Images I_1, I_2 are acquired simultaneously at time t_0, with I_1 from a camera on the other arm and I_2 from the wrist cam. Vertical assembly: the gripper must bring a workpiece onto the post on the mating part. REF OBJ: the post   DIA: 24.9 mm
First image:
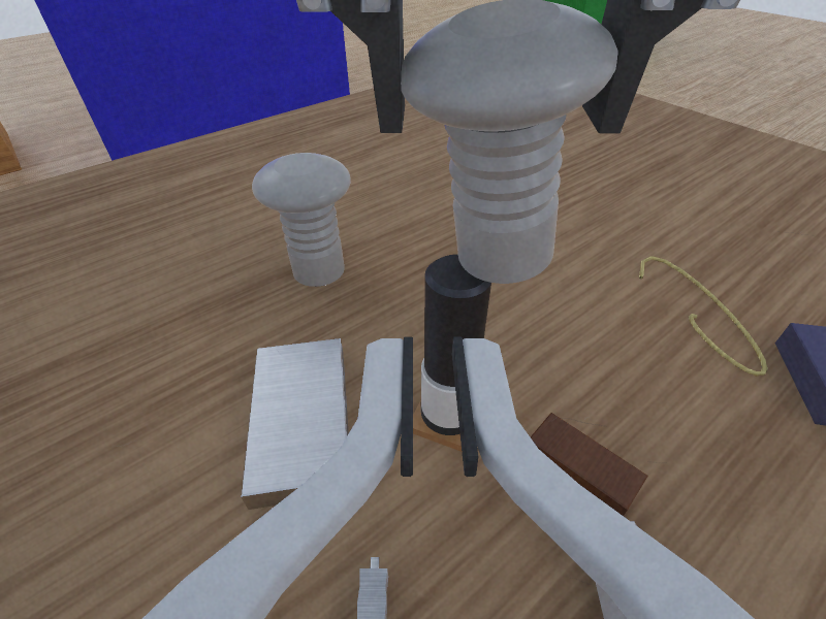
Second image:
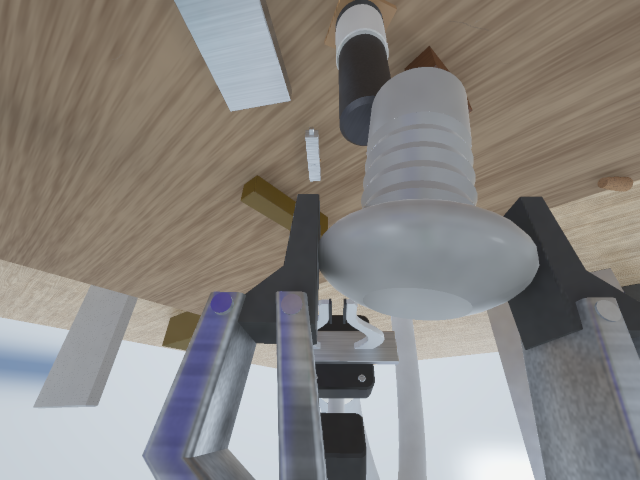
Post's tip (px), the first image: (458, 271)
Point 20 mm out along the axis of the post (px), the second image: (371, 158)
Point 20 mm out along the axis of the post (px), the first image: (461, 225)

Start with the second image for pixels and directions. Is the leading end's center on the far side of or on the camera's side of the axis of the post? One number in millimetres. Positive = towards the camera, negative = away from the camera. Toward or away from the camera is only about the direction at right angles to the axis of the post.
3.0

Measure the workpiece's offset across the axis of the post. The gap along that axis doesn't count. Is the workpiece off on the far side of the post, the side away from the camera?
No
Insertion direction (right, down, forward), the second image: [0.03, -0.85, 0.53]
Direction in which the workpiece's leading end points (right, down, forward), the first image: [0.15, 0.67, 0.73]
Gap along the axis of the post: 2.8 mm

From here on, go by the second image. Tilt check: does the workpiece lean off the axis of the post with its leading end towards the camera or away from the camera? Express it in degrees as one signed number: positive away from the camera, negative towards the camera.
-1
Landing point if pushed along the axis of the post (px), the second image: (415, 106)

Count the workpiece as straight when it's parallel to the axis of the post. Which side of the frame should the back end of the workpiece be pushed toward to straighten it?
Right

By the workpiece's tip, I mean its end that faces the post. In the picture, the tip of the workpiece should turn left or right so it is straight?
left

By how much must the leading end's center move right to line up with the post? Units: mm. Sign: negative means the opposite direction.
-19.6

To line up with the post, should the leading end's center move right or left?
Left
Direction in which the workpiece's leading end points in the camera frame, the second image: [0.16, -0.87, 0.46]
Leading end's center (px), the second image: (416, 111)
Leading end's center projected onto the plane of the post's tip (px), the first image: (504, 256)
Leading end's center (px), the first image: (505, 250)
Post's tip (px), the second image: (368, 126)
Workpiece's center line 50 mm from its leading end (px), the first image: (504, 124)
